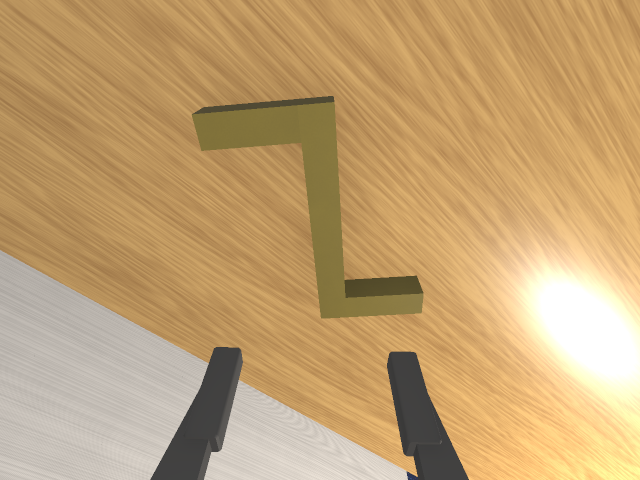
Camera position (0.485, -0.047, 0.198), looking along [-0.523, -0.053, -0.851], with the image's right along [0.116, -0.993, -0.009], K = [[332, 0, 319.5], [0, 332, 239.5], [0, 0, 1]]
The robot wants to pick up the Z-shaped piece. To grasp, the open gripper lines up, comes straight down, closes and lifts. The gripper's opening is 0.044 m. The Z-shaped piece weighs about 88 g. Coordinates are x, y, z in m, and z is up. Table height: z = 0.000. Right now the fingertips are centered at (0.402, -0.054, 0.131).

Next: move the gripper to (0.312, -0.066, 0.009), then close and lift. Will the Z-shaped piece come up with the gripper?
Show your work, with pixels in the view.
Open fingertips: (292, 303) and (350, 305)
Their height above the table: 0.009 m
Way in: a finger hits the Z-shaped piece at (362, 313).
Answer: No.

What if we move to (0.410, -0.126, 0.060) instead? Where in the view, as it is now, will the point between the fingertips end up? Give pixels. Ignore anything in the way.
(467, 237)
